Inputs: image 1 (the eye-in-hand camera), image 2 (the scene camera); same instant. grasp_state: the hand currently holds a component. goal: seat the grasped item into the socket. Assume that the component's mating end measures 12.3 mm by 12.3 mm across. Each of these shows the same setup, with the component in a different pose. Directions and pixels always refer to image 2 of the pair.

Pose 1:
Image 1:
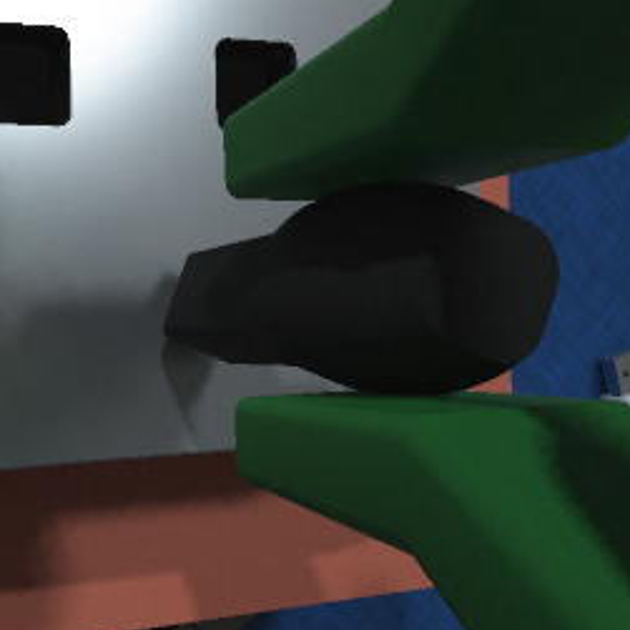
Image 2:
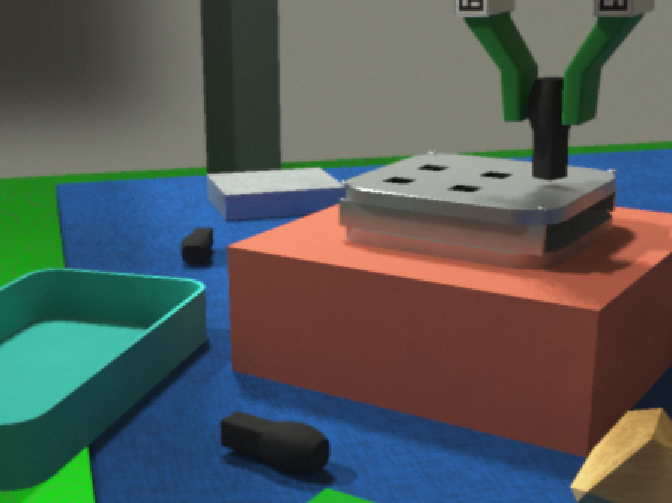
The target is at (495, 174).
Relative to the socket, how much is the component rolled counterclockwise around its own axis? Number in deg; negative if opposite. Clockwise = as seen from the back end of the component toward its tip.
-23
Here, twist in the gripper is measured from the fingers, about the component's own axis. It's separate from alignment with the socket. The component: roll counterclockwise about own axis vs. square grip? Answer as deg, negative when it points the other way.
-23
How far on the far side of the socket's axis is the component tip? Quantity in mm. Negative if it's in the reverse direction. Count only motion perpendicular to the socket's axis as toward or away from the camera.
-22
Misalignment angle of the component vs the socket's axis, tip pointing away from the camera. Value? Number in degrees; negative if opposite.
1
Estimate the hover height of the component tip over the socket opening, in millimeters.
4

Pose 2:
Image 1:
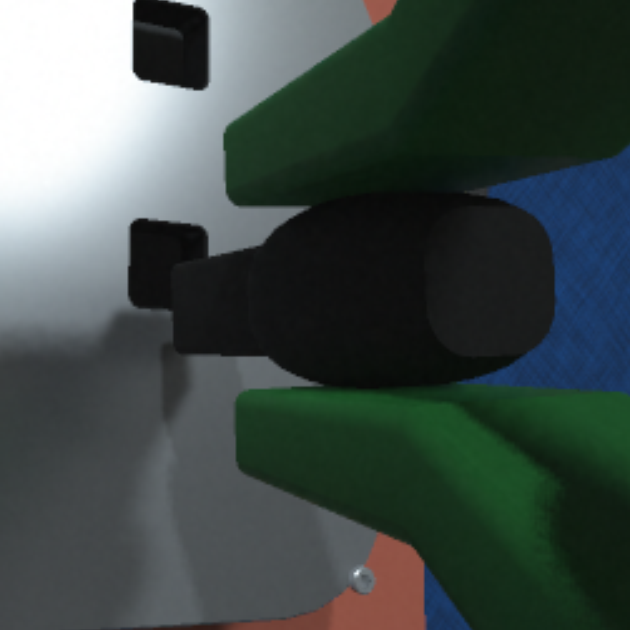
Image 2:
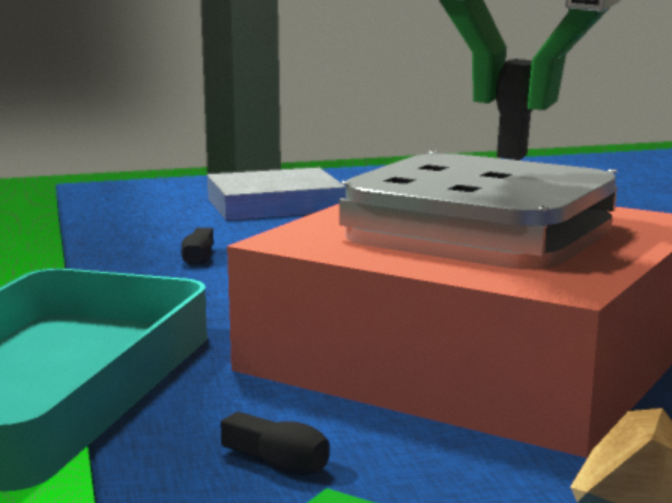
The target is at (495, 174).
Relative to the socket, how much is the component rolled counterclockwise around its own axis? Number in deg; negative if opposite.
5
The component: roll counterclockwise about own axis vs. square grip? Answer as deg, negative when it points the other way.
0
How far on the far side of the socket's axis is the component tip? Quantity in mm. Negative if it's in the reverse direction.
-2
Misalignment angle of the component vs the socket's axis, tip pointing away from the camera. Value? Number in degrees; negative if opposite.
6
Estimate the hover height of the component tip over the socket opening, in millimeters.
10

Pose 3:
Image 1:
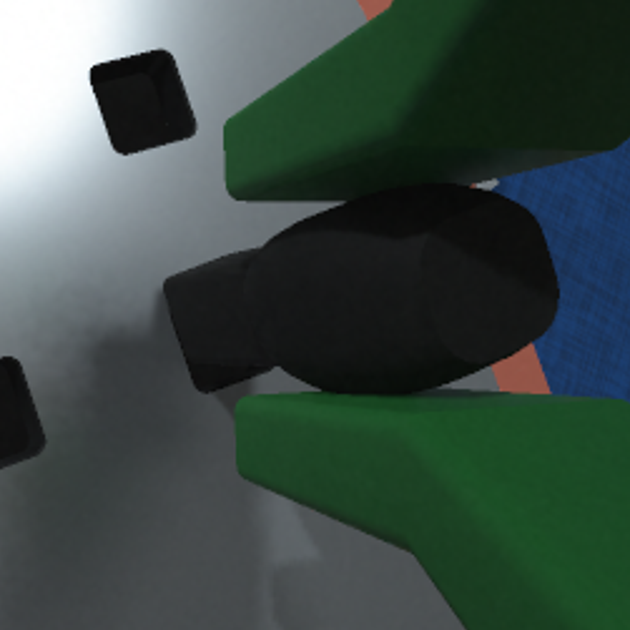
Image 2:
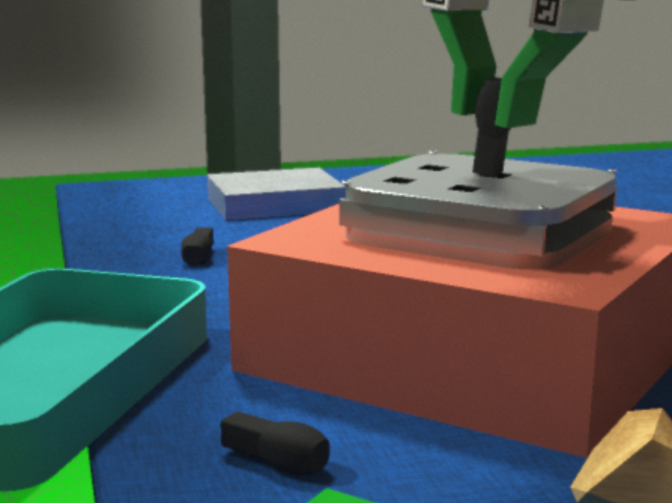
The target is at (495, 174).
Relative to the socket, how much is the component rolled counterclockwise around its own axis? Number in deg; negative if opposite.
3
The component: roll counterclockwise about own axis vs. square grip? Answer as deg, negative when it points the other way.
18
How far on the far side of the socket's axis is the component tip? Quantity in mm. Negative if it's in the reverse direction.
1
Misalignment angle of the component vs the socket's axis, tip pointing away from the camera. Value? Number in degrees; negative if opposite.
2
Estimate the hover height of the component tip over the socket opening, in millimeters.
1

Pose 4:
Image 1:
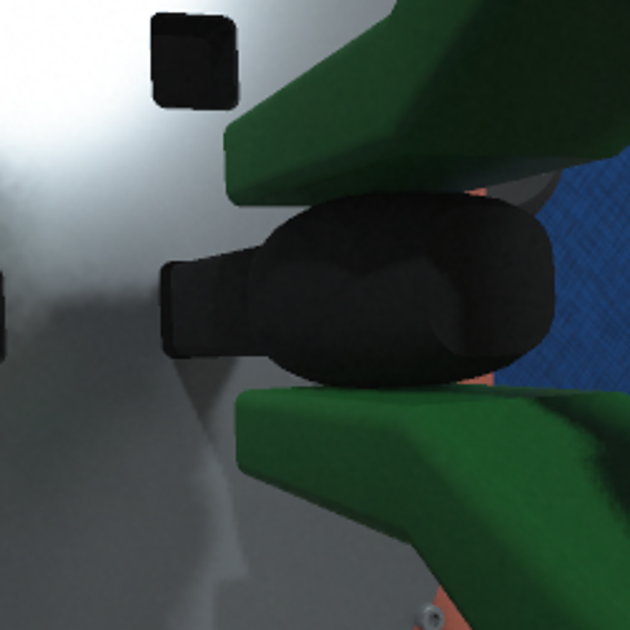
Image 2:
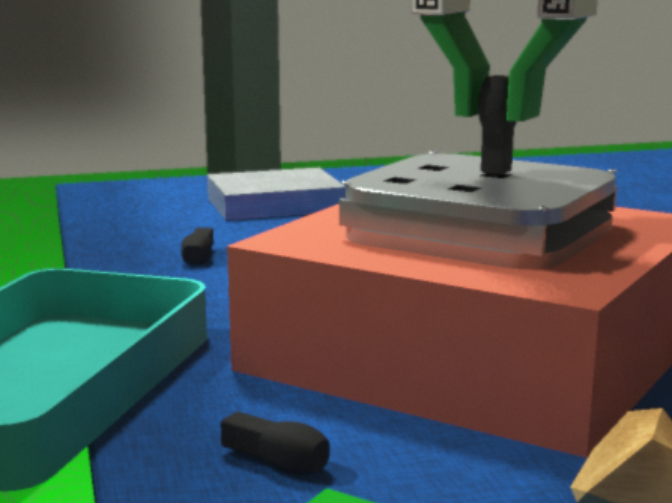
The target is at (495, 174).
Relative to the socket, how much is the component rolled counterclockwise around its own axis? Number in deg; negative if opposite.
0
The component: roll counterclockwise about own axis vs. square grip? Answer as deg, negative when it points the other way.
0
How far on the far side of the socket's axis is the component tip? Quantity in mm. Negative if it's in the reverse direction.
0
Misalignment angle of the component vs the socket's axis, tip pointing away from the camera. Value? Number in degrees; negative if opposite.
0
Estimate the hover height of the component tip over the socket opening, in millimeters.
2

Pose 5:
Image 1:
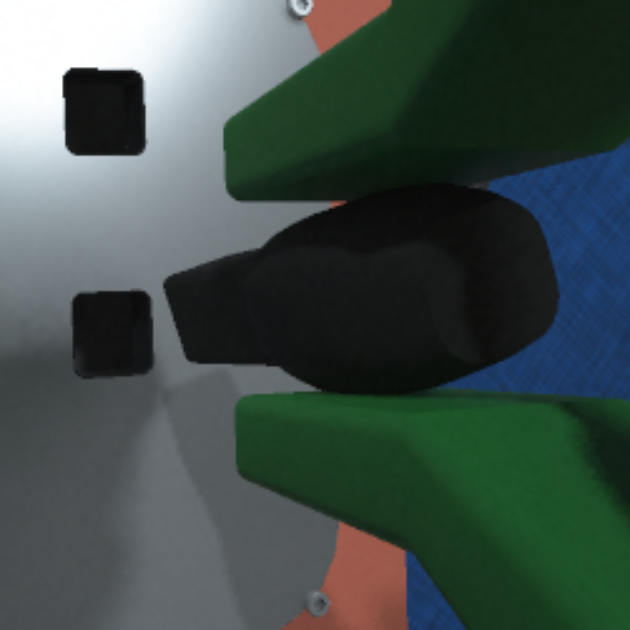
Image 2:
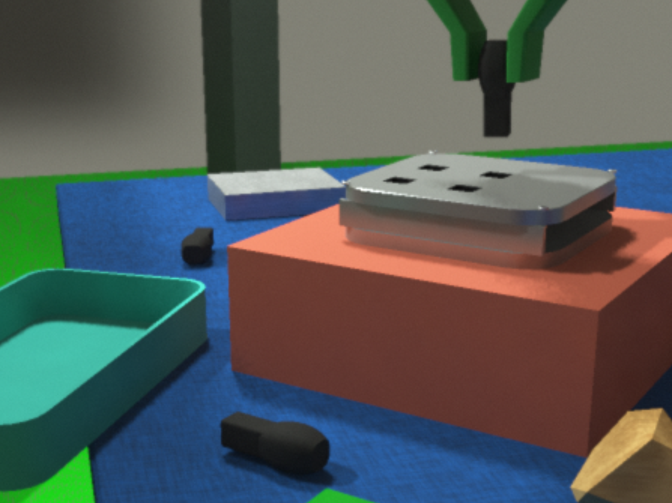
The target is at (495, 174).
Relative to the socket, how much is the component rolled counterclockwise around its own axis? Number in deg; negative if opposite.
16
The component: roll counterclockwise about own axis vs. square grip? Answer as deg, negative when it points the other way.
17
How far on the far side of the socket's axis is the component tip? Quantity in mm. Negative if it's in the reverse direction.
8
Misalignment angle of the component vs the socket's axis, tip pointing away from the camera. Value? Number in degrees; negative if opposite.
-1
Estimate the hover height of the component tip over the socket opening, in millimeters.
18

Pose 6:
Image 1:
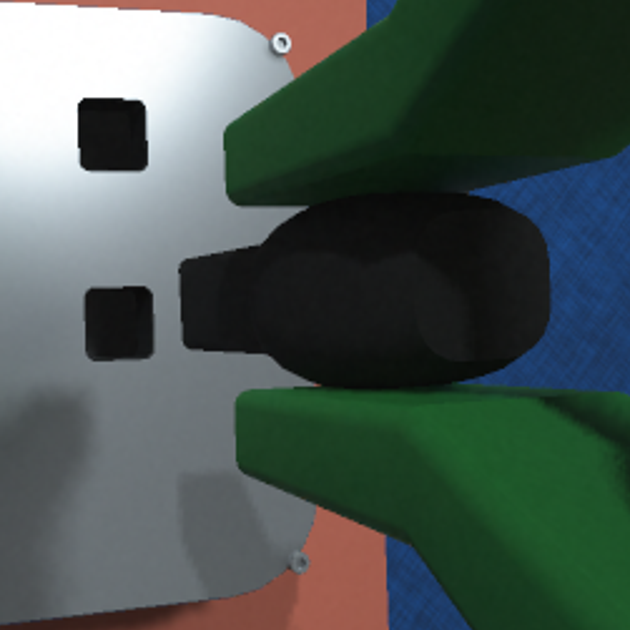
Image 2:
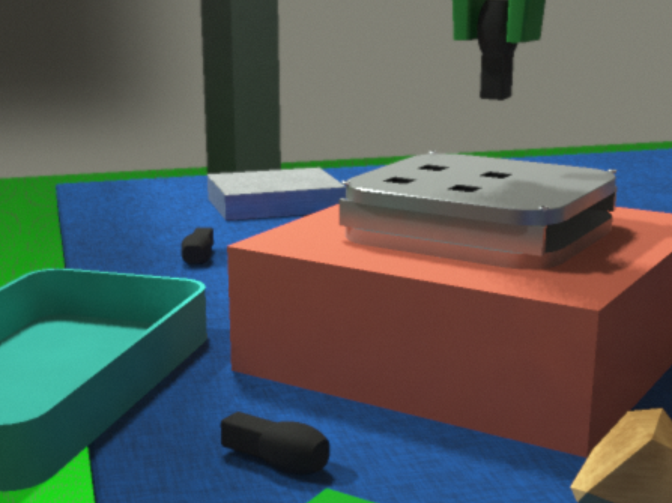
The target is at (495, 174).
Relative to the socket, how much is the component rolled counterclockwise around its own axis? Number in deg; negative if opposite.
1
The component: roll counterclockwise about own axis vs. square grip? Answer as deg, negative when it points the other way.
1
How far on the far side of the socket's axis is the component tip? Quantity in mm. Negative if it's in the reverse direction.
1
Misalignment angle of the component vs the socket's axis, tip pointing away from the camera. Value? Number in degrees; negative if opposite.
2
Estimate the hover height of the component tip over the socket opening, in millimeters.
37
